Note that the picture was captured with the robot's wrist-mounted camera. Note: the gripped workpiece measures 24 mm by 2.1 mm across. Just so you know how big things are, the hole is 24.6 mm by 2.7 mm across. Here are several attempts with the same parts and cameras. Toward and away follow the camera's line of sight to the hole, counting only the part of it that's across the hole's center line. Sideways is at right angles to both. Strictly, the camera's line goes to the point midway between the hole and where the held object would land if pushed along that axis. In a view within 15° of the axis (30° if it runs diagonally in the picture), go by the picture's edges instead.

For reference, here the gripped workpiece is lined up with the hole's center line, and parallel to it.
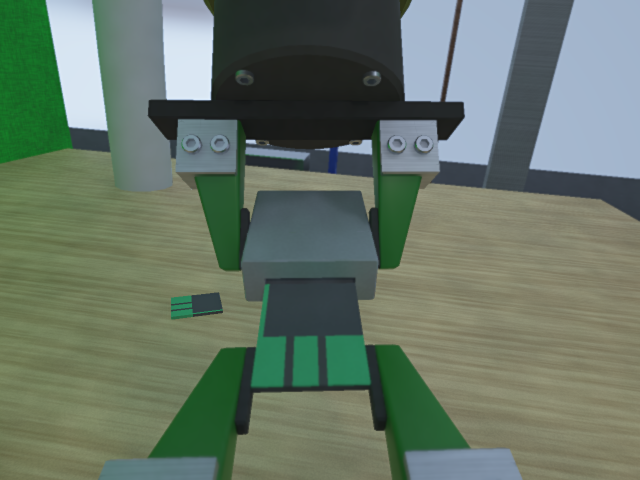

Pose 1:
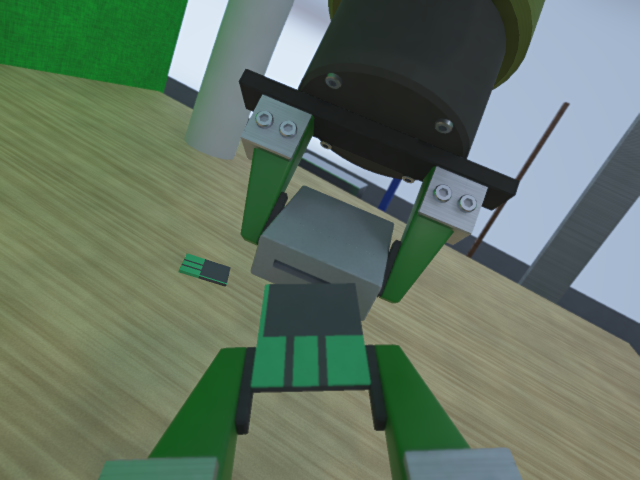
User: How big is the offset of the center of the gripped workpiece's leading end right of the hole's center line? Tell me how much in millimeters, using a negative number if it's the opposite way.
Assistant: 0.0
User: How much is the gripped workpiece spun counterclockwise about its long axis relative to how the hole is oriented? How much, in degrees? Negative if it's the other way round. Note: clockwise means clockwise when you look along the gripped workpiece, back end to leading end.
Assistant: 18
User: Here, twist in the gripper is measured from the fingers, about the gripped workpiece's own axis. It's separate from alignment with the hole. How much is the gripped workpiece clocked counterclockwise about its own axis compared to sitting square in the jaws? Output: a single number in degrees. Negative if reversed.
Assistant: 0
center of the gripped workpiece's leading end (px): (310, 286)
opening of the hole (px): (313, 279)
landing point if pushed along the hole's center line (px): (315, 274)

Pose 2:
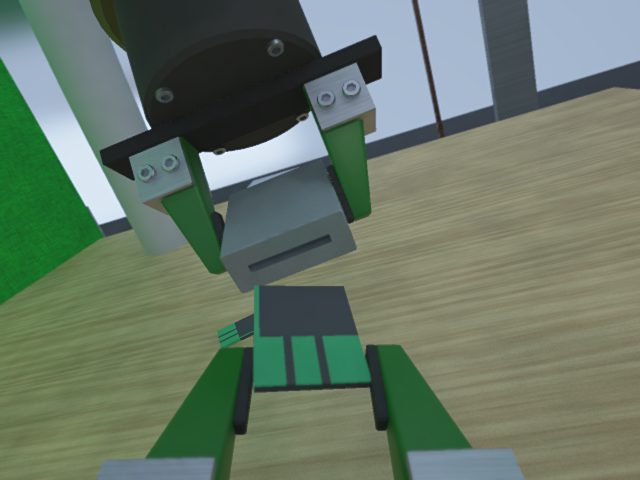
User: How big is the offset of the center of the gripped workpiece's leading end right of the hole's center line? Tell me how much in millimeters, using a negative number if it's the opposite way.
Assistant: 1.4
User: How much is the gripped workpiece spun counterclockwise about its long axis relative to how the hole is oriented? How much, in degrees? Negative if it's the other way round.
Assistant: -27
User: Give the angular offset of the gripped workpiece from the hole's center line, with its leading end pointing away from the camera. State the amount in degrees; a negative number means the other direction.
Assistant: -1
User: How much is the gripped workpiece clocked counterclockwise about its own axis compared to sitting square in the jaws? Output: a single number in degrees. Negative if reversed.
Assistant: -6
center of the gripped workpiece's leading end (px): (299, 288)
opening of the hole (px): (289, 253)
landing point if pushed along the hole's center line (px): (296, 269)

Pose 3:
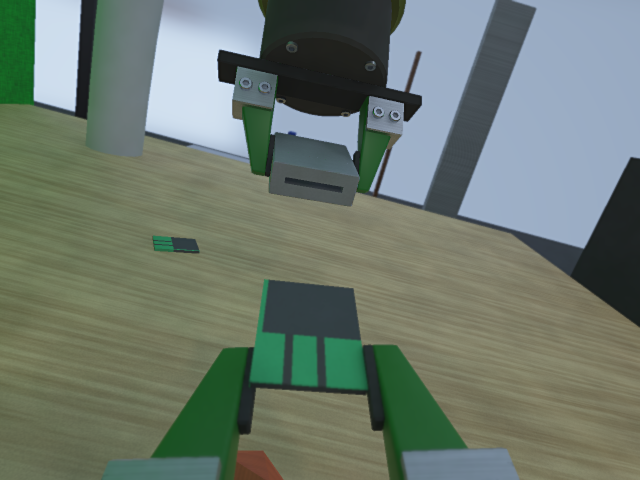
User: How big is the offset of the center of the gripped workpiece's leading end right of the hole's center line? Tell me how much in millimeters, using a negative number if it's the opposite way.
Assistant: -6.2
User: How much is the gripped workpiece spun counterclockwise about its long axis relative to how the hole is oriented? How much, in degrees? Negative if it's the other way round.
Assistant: 4
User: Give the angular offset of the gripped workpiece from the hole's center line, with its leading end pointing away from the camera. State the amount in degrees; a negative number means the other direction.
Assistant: -2
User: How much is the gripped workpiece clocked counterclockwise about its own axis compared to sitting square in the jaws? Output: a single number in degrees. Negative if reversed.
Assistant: -8
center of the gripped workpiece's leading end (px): (308, 286)
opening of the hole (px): (314, 185)
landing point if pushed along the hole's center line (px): (299, 184)

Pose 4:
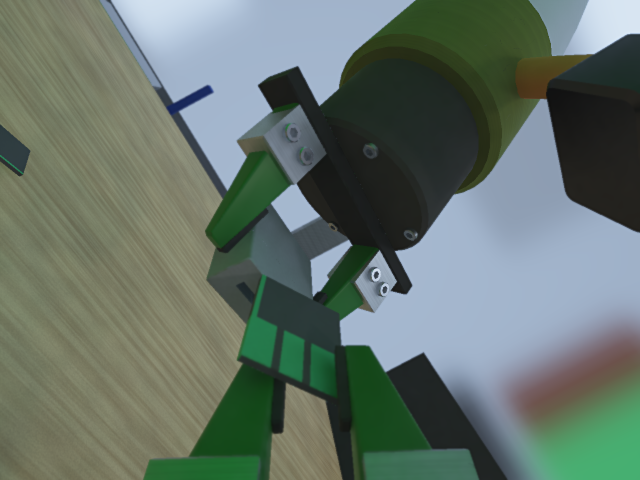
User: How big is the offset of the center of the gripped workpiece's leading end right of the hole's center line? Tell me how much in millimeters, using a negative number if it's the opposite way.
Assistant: 9.7
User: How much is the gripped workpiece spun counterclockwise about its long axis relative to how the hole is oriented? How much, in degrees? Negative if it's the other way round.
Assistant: 30
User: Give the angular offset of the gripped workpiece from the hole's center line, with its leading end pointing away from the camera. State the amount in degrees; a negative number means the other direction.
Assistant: 9
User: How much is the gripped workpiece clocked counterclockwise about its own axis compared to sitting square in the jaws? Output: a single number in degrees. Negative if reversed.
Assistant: -31
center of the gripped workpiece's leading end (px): (299, 296)
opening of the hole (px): (264, 312)
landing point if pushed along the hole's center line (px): (299, 291)

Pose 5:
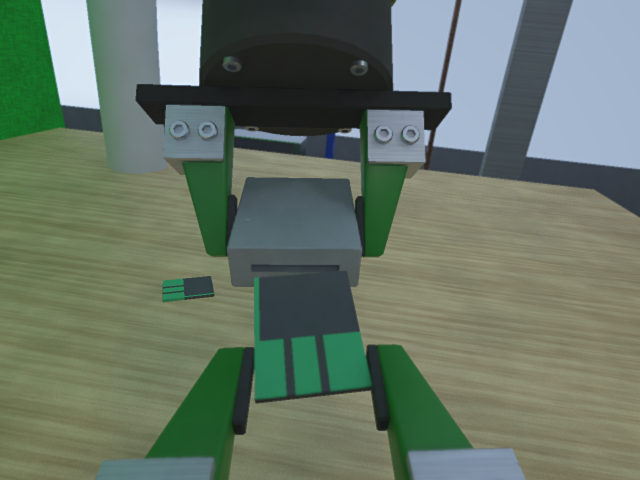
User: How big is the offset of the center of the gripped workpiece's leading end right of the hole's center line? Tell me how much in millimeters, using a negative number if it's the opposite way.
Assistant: 1.7
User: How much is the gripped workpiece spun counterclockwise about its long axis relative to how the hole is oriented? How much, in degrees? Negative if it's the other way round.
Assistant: 1
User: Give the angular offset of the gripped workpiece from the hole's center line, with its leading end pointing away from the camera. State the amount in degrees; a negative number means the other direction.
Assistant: -9
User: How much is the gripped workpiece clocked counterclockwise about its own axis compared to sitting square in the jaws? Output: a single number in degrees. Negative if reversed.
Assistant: 0
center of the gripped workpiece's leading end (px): (301, 276)
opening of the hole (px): (295, 268)
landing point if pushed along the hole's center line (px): (301, 260)
